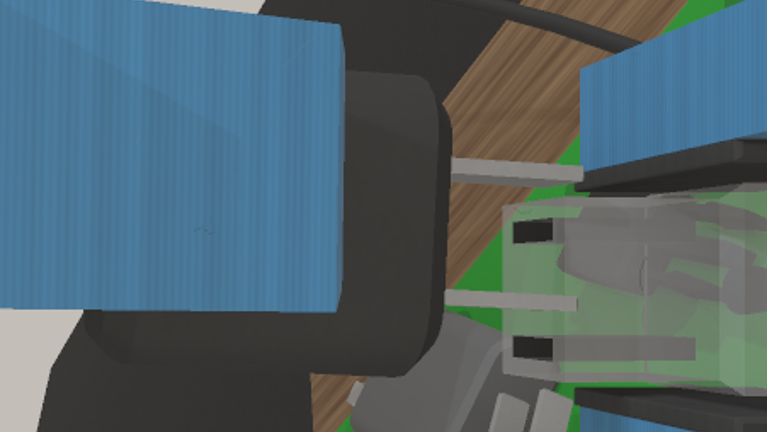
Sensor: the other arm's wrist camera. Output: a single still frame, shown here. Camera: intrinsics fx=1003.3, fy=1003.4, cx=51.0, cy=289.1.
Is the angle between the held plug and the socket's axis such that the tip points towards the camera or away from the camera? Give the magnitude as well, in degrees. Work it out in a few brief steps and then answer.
Tip at [564, 240]
20 mm back along its center line: [371, 229]
If it were straight, that would be at [374, 239]
The difference has a component of 3.7 px away from the camera
At about 4.46 px/mm, that's 3.7 / 4.46 = 0.8 mm
Its tail end leans asin(0.8 / 20) = 2° that way, so its tip points towards the camera
So: Towards, 2°

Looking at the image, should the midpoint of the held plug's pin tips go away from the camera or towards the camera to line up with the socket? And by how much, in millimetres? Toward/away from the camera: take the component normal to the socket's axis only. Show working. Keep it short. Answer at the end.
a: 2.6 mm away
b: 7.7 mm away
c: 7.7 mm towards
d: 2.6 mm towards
Tip at [564, 240], socket at [532, 289]
Gap along the axis ≈ 1.5 mm
Pushed straight in, it lands at [578, 240]
Its miss has a component of 45.7 px towards the camera
Scale that way ≈ 5.91 px/mm
Offset = 45.7 / 5.91 = 7.7 mm
So: b

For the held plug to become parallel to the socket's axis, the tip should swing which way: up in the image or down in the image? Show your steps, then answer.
Tip at [564, 240]
20 mm back along its center line: [371, 229]
If it were straight, that would be at [374, 239]
The difference has a component of 10.4 px up in the image
At about 10.16 px/mm, that's 10.4 / 10.16 = 1.0 mm
Its tail end leans asin(1.0 / 20) = 3° that way, so its tip points down in the image
So: Up

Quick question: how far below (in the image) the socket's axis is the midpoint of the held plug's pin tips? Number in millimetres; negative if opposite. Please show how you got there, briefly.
Tip at [564, 240], socket at [532, 289]
Gap along the axis ≈ 1.5 mm
Pushed straight in, it lands at [578, 240]
Its miss has a component of 49.0 px up in the image
Scale that way ≈ 9.57 px/mm
Offset = 49.0 / 9.57 = 5.1 mm
So: -5.1

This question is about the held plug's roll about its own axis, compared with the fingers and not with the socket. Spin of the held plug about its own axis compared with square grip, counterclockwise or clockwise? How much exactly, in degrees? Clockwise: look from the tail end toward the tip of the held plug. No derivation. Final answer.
Clockwise, 1°

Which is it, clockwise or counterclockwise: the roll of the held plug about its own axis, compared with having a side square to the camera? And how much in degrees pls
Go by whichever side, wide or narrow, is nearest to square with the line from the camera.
Counterclockwise, 5°

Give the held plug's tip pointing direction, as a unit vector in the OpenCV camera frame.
[1.00, 0.05, 0.08]

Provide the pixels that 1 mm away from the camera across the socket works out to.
5.5

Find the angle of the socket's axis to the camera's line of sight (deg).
57°
